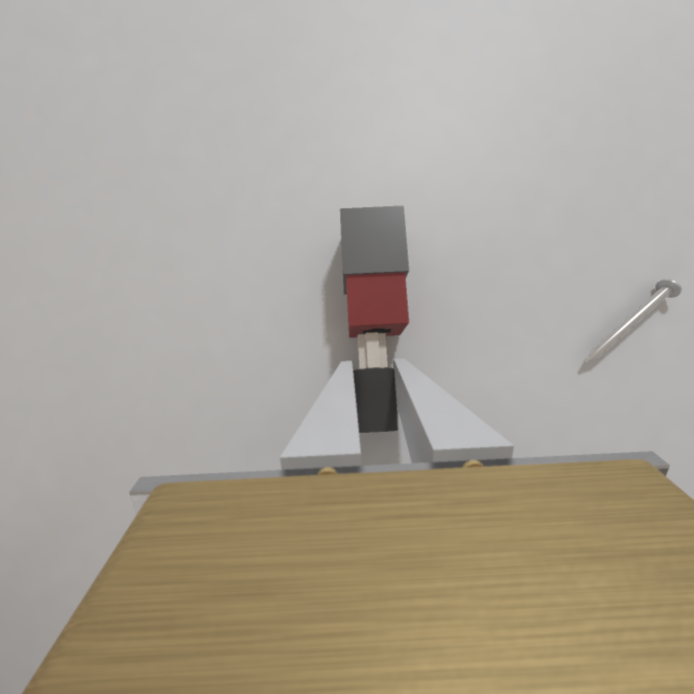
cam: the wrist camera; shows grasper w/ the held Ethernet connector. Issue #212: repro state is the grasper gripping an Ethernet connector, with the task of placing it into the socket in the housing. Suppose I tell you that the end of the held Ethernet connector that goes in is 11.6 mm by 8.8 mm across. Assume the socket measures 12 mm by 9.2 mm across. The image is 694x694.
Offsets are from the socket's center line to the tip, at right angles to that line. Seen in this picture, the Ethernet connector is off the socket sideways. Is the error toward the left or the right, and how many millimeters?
Toward the left, 2.6 mm

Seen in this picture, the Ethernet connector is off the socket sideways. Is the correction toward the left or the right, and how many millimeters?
Toward the right, 2.6 mm
